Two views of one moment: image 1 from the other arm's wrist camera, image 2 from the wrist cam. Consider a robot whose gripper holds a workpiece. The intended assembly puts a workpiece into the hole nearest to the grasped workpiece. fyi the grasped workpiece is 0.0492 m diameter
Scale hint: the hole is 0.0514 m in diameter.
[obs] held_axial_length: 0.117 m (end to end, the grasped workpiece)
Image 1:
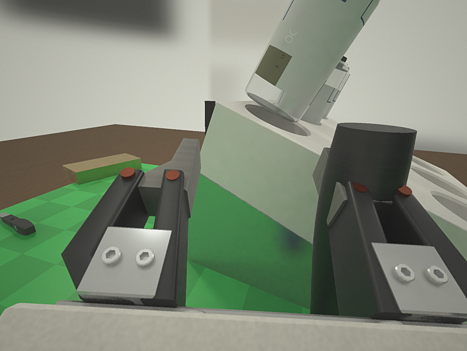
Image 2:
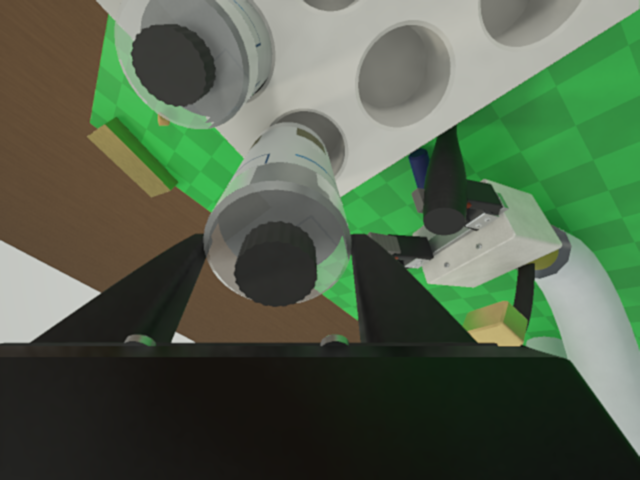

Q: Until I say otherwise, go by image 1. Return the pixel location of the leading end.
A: [270, 107]
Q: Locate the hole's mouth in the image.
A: [278, 119]
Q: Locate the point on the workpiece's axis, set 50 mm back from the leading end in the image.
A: [309, 41]
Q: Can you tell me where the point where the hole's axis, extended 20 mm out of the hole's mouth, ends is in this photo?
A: [290, 93]
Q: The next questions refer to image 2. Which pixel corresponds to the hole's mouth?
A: [305, 153]
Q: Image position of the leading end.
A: [289, 162]
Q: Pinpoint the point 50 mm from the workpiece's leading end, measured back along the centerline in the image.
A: [286, 191]
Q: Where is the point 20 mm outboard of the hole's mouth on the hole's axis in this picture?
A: [304, 166]
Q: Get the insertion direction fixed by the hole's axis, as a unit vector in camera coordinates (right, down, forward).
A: [0.00, -0.61, 0.79]
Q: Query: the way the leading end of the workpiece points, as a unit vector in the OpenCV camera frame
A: [-0.06, -0.51, 0.86]
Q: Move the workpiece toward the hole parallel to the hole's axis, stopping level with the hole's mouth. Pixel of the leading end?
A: [290, 159]
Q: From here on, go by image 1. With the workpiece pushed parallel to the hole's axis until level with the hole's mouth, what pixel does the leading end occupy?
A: [267, 113]
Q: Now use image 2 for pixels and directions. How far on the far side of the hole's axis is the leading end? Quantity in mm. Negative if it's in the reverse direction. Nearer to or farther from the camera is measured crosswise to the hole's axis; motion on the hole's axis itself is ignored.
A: 5.6
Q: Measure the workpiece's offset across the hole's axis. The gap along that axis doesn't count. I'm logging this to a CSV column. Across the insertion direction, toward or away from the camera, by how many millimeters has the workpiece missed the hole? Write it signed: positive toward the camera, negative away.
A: -5.6
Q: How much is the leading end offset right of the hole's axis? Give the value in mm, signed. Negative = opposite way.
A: -8.9
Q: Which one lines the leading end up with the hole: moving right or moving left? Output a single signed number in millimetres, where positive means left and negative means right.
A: -8.9
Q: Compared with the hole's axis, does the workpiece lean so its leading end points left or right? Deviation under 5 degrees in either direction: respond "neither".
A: neither
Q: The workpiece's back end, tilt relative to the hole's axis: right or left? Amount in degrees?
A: right, 2 degrees
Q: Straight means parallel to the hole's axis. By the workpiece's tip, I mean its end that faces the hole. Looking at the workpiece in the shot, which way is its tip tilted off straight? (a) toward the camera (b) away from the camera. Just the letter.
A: b
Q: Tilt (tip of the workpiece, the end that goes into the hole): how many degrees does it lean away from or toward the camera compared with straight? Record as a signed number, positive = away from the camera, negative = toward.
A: 7°
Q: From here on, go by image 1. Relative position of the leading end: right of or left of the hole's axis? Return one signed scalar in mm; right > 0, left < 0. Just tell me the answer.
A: -9.2
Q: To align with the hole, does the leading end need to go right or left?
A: right
